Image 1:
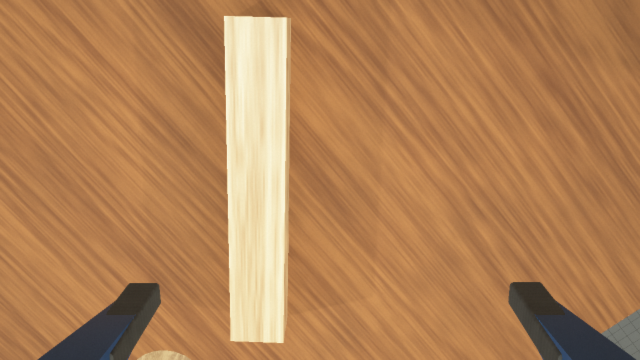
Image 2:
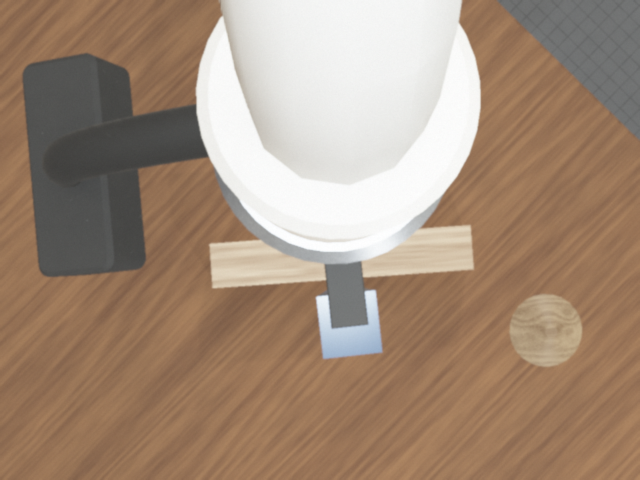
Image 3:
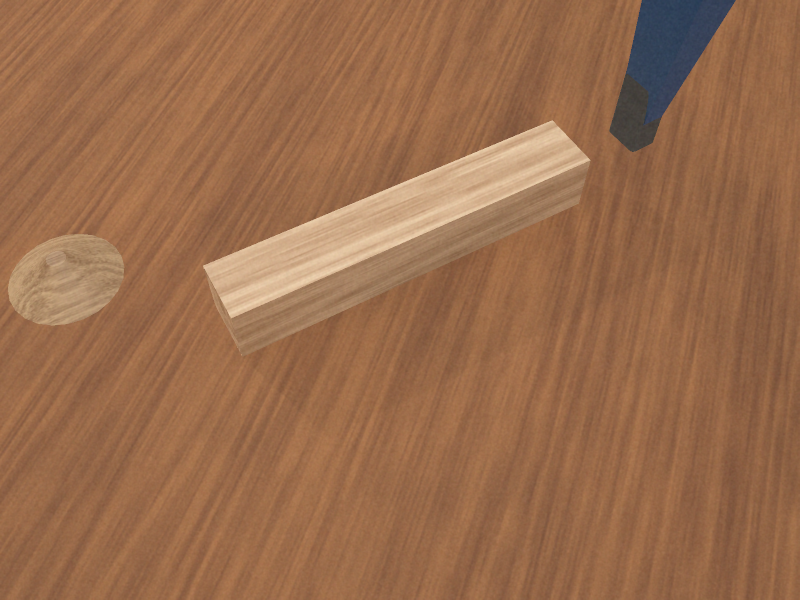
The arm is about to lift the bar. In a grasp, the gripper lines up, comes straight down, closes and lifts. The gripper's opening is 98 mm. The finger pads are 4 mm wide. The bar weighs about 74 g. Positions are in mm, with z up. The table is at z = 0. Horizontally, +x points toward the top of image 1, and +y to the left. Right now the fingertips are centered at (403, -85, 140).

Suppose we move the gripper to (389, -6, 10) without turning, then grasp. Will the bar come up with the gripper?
No

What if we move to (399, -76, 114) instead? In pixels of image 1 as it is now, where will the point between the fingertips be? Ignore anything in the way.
(307, 268)

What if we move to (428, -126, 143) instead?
(493, 215)
